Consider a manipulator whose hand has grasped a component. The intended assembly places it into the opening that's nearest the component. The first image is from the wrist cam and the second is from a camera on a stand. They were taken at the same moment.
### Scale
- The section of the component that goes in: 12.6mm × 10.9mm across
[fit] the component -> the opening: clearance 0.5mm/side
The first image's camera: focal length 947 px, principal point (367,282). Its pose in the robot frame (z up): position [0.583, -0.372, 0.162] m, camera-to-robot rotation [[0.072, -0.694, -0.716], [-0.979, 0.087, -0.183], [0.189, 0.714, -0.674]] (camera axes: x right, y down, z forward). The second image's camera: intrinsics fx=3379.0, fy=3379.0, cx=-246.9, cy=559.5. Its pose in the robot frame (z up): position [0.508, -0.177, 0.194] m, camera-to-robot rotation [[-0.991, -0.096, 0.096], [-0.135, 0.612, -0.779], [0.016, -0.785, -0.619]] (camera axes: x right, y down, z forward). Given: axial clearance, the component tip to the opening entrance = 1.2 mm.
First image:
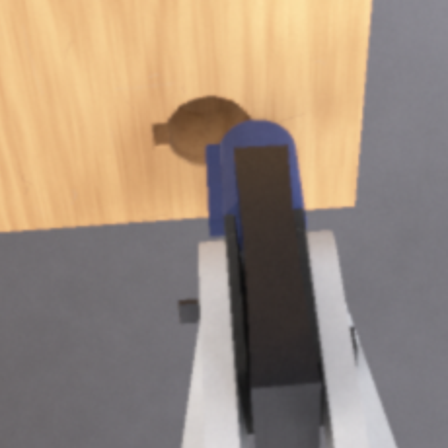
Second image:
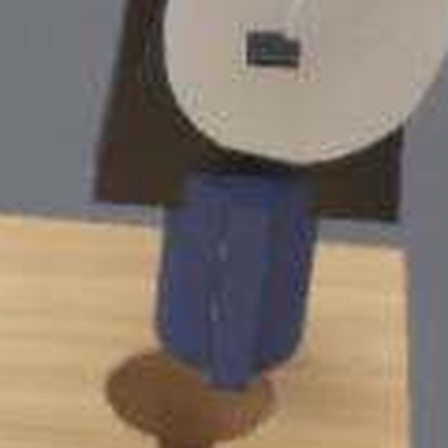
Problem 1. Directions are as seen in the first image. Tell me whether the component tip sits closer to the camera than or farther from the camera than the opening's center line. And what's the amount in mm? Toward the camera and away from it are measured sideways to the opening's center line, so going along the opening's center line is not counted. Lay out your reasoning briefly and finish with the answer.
The first image: tip at (257,149), opening at (209,132)
The second image: tip at (227,332), opening at (188,393)
Let g be the gap along the axis, d the offset away from the first image's camera, and s the offset to the right in the first image
s ≈ 6.2 mm
In the first image it looks 2.9 mm out along the axis: 0.6 g + 0.8 d - 0.03 s = 2.9
In the second image it looks 4.7 mm out along the axis: 0.82 g + 0.07 d + 0.57 s = 4.7
Solving: g = 1.2 mm, d = 3.0 mm
So: farther, 3.0 mm

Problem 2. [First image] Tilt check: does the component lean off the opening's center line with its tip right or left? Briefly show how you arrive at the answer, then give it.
Tip at (257,149)
50 mm back along its center line: (287,445)
If it were straight, that would be at (310,443)
The difference has a component of 22.7 px left
At about 9.56 px/mm, that's 22.7 / 9.56 = 2.4 mm
Its back end leans asin(2.4 / 50) = 3° that way, so its tip points right
So: right

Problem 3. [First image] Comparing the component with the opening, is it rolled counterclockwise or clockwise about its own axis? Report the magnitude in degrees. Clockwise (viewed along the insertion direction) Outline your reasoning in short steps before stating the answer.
Across its tip, its midline runs from (214,151) to (300,147)
Matched to the opening, that would run from (214,150) to (300,148)
So it's rolled about 2° counterclockwise
So: counterclockwise, 2°
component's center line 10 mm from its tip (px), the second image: (241,219)
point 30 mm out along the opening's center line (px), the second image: (232,22)
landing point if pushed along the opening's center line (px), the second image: (225,345)
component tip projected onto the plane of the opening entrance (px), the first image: (256,144)

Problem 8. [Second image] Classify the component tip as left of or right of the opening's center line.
right

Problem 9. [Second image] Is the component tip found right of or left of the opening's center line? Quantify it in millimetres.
right, 2.2 mm
